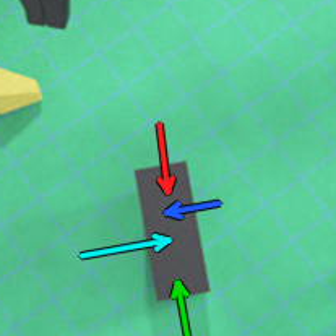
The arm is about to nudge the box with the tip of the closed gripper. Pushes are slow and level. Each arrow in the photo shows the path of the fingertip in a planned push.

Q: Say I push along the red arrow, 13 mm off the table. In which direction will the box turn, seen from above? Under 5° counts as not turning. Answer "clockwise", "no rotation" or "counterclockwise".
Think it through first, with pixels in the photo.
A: The push goes from (159, 124) to (167, 191).
In the photo, it goes mostly down.
The center of mass is at (173, 236).
The push's line passes through the center of mass.
Pushing down, through the center of mass, slides it with almost no turn.
Answer: no rotation
